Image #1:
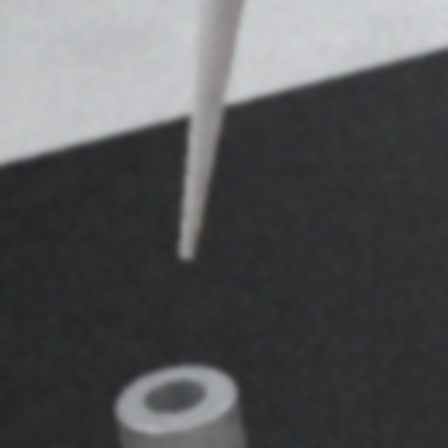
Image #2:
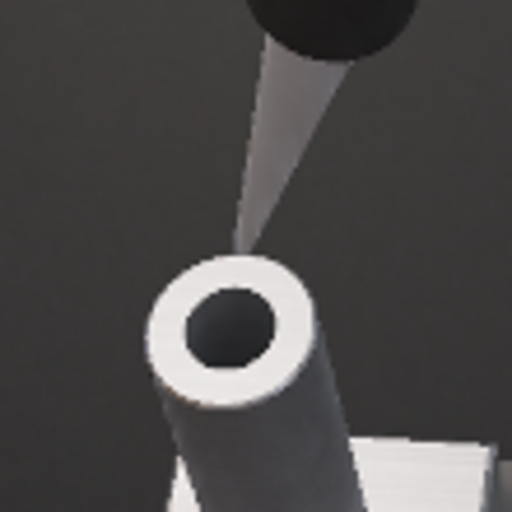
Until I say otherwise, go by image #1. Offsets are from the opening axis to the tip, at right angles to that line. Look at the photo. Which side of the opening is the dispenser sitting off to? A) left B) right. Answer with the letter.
B
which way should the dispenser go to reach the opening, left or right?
left
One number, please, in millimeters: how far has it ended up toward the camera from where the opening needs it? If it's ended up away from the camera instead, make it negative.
-1.4 mm
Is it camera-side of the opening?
No.
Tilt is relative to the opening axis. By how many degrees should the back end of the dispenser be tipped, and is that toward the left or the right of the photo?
17°, toward the left.
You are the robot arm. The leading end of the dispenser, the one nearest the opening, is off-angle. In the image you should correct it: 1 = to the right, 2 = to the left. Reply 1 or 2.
1
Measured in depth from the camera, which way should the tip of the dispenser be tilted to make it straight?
Away from the camera
